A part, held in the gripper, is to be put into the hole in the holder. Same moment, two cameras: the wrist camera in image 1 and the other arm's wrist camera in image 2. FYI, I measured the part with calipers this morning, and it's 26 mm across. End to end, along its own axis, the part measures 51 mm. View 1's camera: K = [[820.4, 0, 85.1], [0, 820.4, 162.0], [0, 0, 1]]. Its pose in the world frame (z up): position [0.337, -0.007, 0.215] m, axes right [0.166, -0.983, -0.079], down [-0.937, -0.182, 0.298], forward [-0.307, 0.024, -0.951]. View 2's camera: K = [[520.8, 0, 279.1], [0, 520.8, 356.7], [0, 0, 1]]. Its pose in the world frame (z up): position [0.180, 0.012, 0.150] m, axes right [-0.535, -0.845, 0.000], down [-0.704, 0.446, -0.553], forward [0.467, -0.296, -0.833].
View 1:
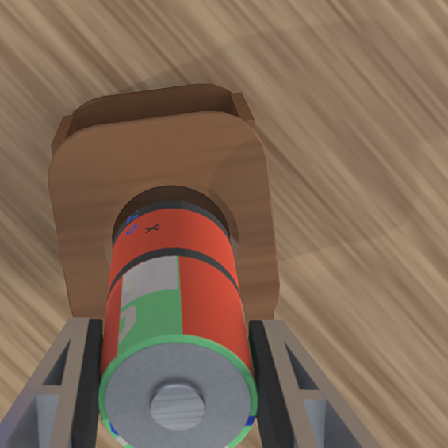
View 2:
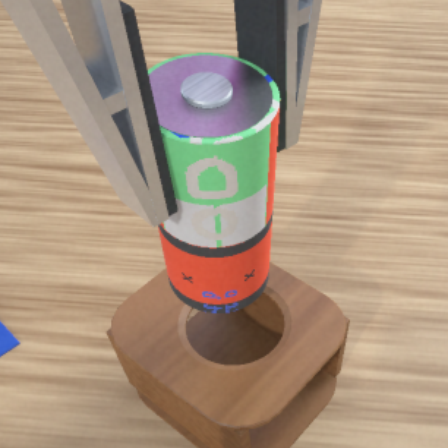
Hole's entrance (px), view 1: (170, 242)
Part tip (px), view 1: (171, 253)
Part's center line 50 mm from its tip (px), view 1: (177, 403)
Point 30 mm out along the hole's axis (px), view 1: (173, 299)
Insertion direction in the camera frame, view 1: [0.08, -0.30, 0.95]
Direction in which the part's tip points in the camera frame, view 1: [0.08, -0.38, 0.92]
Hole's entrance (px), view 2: (234, 321)
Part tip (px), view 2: (218, 272)
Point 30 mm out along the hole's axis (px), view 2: (225, 244)
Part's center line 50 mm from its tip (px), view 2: (206, 93)
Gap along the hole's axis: 16.9 mm
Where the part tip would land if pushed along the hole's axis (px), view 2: (224, 313)
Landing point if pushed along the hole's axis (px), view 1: (170, 225)

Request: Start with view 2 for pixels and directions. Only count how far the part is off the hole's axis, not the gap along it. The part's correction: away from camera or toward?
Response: Toward the camera.

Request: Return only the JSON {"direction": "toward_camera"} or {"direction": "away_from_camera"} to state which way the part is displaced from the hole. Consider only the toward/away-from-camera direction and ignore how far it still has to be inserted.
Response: {"direction": "away_from_camera"}

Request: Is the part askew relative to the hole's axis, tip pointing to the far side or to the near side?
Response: Far side

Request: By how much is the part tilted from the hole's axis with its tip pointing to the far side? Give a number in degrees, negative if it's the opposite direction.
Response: 4

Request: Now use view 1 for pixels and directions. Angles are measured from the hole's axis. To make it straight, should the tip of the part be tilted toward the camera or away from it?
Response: The tip should be tilted 5° away from the camera.

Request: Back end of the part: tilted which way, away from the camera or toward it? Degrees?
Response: Away from the camera, 5°
